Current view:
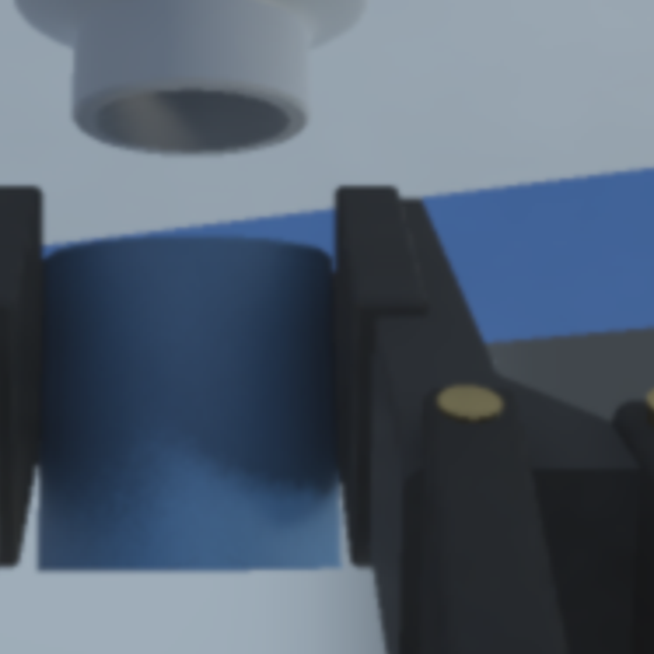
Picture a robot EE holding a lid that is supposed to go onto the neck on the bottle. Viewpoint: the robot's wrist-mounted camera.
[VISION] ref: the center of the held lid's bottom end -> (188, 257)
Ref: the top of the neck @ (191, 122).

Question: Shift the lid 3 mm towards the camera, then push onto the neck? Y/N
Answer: No. Swing the lid's tail end 6 degrees towards the camera, pivoting on its leading end. Then make that move, and push it straight on.

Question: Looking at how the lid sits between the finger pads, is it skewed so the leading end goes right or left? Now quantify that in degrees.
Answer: 1 degree left

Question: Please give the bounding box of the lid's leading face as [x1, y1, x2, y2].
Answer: [44, 235, 331, 277]

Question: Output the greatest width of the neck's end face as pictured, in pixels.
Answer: 230

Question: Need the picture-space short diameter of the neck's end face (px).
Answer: 72

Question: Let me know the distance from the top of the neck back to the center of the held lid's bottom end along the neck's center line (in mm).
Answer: 13

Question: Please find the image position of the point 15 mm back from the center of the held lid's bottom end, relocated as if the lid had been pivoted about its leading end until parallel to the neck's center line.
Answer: (187, 414)

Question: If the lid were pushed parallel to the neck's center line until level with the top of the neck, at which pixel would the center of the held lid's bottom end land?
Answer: (189, 130)

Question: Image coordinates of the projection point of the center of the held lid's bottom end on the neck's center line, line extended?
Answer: (190, 250)
